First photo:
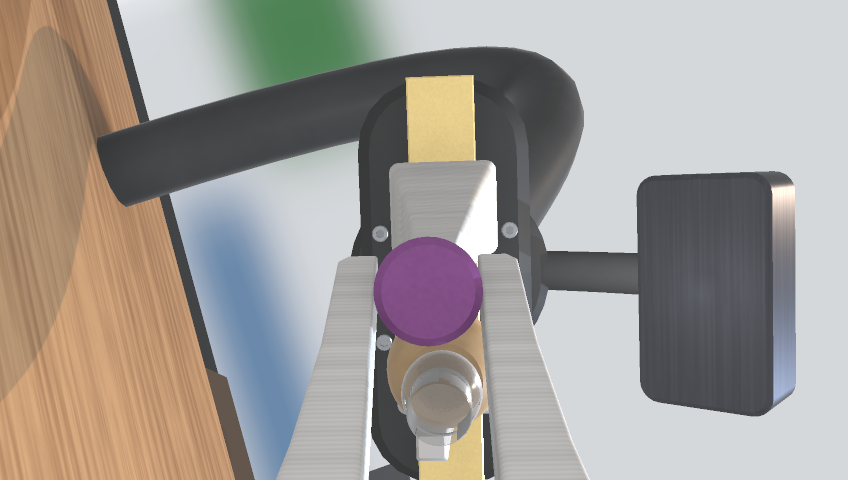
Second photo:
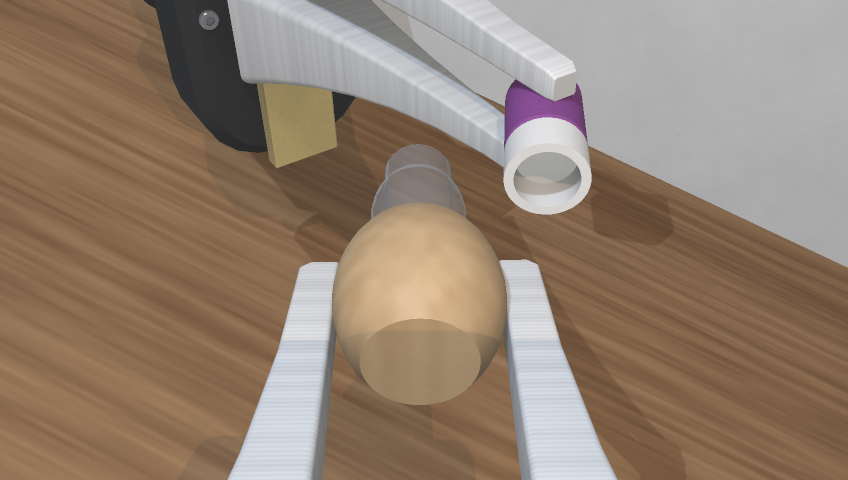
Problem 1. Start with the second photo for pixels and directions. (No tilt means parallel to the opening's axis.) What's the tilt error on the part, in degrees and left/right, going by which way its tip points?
6° left

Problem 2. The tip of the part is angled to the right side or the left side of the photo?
It is angled to the left side.

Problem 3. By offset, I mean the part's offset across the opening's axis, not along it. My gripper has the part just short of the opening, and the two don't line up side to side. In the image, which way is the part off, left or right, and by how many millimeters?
Left, 19 mm

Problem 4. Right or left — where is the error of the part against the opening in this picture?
Left

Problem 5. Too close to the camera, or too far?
Too close.

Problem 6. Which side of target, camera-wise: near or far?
Near.

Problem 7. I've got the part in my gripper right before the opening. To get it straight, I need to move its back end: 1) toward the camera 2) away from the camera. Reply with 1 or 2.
2

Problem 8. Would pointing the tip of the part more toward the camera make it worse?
No
